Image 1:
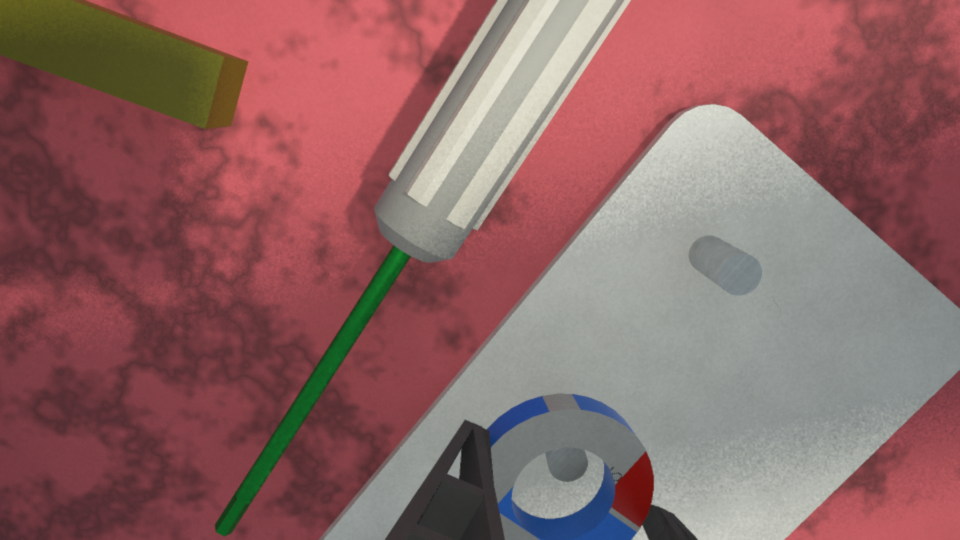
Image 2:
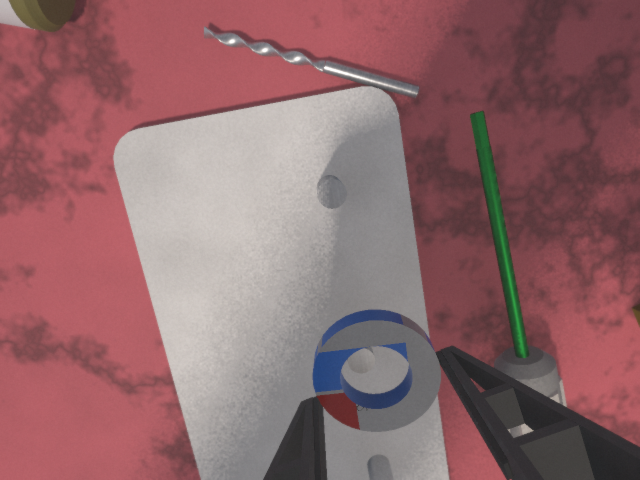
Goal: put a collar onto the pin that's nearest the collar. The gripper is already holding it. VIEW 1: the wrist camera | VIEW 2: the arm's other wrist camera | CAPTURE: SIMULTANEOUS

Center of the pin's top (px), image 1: (568, 464)
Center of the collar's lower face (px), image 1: (555, 474)
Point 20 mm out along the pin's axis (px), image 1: (585, 529)
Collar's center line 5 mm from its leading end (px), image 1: (561, 489)
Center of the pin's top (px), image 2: (361, 360)
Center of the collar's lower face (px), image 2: (374, 364)
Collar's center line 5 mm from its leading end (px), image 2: (375, 374)
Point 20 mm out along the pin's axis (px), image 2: (370, 400)
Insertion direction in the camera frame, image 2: [-0.02, -0.21, 0.98]
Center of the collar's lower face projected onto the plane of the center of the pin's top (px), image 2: (371, 355)
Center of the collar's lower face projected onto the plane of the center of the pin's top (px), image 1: (551, 459)
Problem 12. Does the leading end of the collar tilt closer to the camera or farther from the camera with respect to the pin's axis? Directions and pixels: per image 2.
Closer
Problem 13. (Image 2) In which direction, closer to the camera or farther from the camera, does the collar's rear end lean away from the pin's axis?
Farther
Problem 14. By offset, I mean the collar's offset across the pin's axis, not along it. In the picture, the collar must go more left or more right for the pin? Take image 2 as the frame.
More left
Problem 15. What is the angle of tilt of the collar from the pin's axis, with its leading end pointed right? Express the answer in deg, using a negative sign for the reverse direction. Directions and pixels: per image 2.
5
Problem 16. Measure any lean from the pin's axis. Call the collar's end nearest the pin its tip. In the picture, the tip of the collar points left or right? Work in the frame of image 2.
right
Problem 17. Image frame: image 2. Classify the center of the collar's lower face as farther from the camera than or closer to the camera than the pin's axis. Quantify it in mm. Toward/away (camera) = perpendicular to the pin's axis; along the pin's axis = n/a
Closer, 1 mm
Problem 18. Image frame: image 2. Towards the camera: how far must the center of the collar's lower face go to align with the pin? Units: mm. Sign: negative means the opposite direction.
-1
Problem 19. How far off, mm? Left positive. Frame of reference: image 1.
3 mm
